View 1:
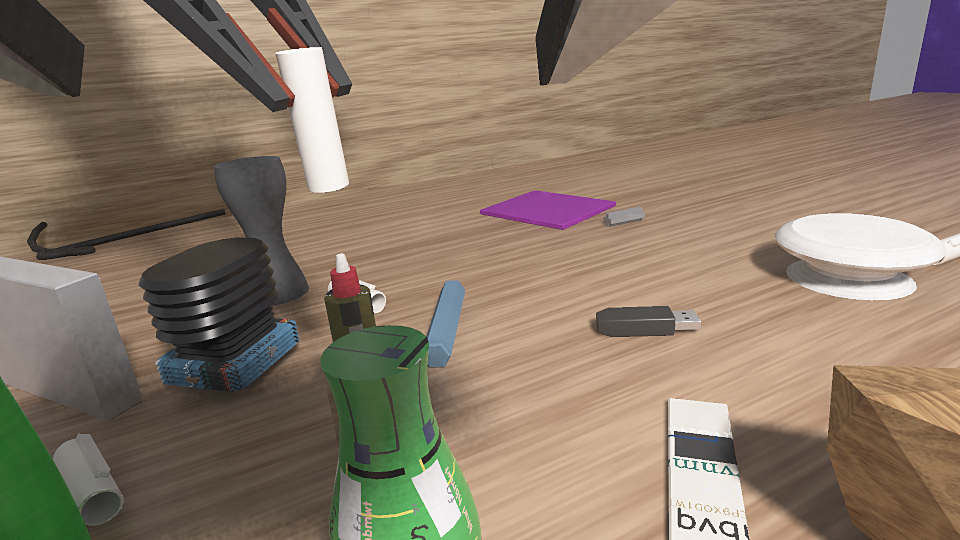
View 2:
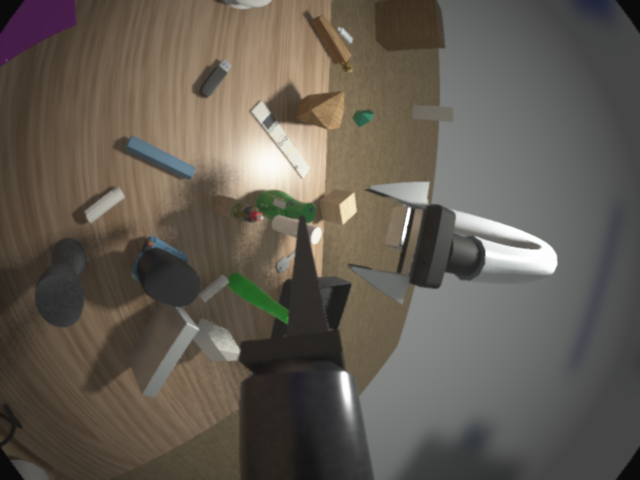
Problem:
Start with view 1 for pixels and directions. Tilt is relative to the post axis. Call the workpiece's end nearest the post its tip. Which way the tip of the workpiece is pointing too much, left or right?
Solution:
It points too much to the right.
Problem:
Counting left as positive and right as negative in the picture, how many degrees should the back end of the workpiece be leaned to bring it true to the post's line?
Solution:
-2°
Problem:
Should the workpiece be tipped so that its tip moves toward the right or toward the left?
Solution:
Its tip should move toward the left.
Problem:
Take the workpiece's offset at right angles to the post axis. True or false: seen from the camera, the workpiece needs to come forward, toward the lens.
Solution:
True
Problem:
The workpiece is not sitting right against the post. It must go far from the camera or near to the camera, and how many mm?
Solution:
Near to the camera, by 1.6 mm.
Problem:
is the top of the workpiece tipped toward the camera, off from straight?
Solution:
yes
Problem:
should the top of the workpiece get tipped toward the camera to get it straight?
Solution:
no
